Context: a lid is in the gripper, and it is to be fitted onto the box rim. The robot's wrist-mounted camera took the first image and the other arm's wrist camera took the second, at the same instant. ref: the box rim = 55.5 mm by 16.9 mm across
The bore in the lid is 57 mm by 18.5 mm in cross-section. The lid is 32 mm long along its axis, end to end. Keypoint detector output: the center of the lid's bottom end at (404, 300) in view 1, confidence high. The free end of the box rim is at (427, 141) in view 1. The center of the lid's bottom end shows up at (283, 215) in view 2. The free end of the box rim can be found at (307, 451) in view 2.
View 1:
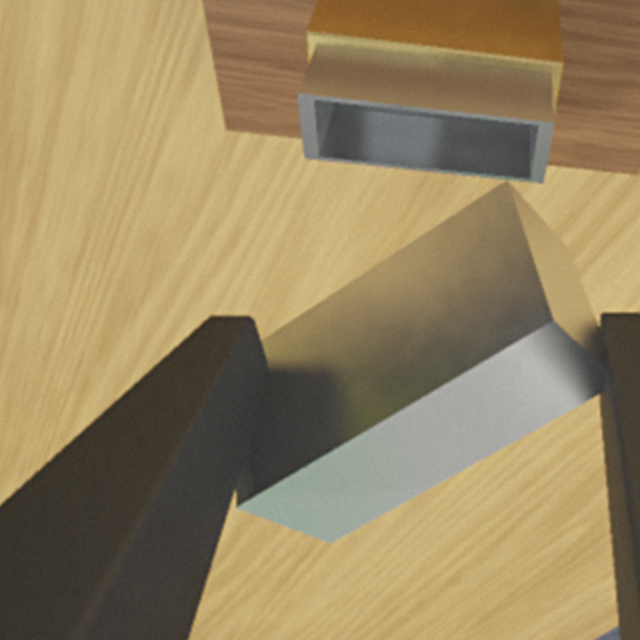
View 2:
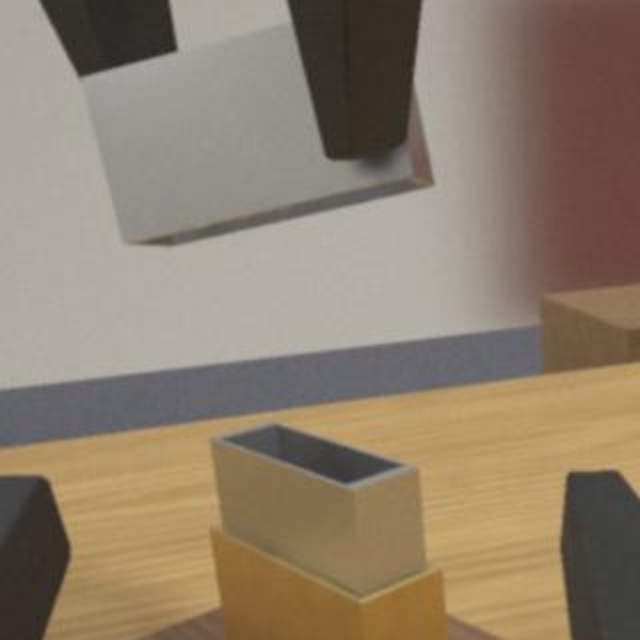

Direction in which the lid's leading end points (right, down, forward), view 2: [0.20, 0.97, 0.17]
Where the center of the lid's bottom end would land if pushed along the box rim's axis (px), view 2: (310, 450)
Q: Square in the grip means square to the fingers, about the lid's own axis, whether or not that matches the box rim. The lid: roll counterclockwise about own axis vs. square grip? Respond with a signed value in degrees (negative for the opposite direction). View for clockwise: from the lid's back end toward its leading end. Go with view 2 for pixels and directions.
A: 31
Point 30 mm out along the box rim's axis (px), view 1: (414, 227)
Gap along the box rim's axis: 50.0 mm
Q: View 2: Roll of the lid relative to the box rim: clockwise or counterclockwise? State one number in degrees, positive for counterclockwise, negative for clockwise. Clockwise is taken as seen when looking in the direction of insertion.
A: 39
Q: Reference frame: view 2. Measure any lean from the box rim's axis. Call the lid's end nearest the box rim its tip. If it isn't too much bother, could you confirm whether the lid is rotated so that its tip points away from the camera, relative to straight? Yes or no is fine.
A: No
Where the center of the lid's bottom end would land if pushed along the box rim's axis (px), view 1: (427, 143)
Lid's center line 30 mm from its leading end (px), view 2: (247, 60)
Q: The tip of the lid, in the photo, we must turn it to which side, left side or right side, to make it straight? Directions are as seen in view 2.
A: left
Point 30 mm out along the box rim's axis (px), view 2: (291, 314)
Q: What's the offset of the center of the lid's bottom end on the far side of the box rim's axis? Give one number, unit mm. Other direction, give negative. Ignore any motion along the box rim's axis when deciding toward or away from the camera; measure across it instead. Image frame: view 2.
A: 0.4
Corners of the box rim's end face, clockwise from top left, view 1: (297, 93), (554, 122), (543, 184), (304, 159)
